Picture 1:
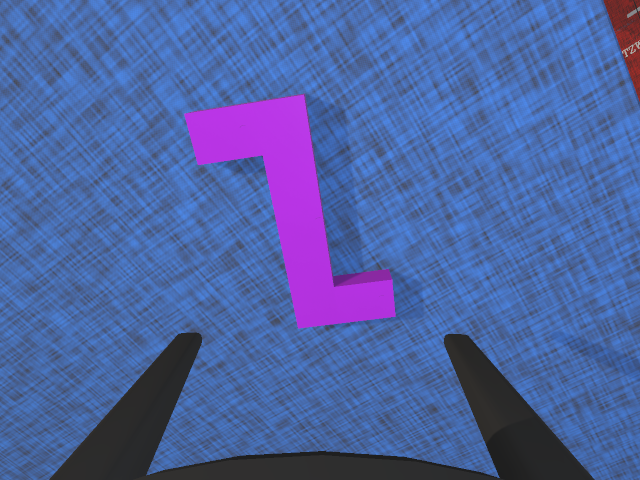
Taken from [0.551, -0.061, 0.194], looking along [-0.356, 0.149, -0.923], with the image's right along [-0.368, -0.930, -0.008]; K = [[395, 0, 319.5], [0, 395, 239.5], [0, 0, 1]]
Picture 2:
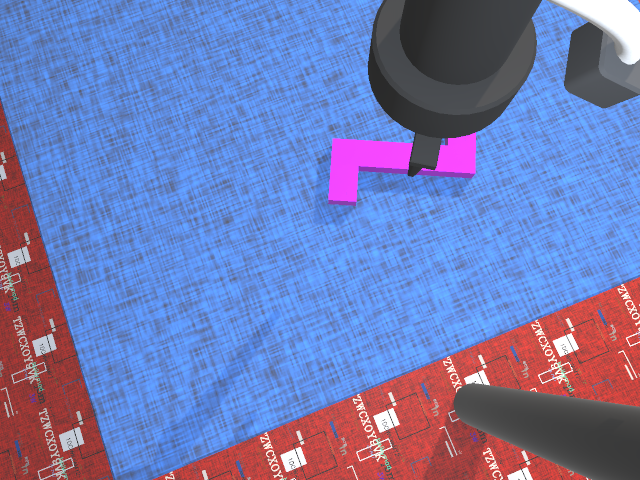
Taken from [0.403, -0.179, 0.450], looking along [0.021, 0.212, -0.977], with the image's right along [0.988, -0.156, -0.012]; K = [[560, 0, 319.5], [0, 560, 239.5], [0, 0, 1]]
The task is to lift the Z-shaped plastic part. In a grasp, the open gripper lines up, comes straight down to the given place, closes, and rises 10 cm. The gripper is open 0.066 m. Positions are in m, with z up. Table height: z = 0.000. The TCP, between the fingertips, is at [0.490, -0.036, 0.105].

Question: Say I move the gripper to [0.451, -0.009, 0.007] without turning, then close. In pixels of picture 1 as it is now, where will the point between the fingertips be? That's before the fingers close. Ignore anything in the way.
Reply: [302, 297]

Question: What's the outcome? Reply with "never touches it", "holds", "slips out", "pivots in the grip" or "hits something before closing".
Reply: hits something before closing

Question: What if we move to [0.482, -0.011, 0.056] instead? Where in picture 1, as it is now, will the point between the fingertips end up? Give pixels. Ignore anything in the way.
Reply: [271, 297]

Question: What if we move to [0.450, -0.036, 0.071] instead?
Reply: [359, 363]

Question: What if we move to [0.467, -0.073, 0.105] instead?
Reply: [473, 361]

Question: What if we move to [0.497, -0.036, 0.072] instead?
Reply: [315, 264]
